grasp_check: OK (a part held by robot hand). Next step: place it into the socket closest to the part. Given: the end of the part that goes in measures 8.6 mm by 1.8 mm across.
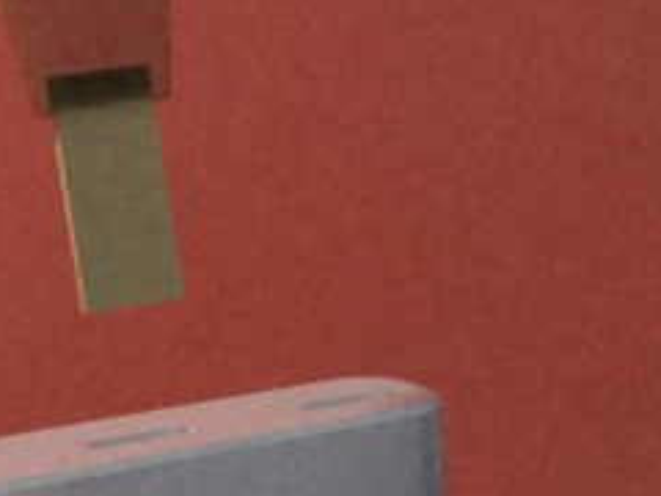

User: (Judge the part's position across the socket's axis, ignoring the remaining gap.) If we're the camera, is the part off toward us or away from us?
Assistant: toward us
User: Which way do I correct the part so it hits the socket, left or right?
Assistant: left
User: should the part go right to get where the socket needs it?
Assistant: no
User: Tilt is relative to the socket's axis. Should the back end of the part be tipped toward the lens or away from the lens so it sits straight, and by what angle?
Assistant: Toward the lens, 7°
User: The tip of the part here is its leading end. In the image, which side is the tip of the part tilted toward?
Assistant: Right
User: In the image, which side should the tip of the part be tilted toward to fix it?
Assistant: Left
